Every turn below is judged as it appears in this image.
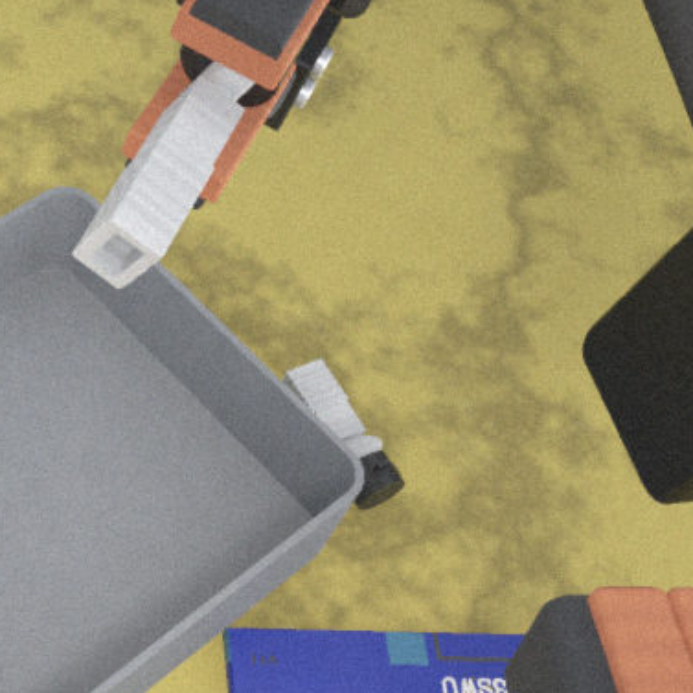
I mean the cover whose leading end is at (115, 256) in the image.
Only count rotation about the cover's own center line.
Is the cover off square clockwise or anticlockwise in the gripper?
clockwise
